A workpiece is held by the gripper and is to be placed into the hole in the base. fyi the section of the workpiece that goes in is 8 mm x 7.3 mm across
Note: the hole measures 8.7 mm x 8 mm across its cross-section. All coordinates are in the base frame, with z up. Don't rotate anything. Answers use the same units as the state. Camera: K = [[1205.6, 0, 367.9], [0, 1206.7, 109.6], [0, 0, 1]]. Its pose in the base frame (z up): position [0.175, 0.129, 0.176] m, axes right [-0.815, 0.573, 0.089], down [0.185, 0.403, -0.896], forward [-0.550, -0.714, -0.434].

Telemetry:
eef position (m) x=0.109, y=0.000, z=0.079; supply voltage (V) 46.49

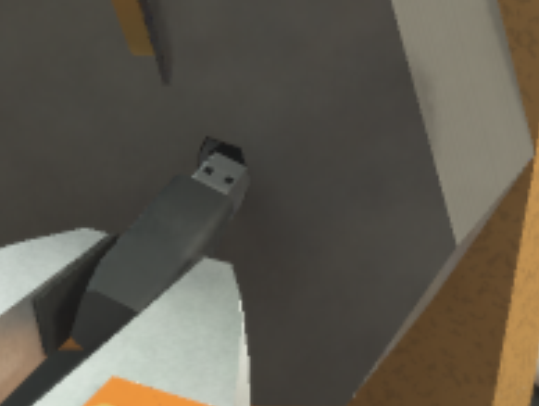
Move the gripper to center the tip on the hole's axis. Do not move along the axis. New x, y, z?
x=0.110, y=-0.002, z=0.079

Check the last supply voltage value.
46.49 V
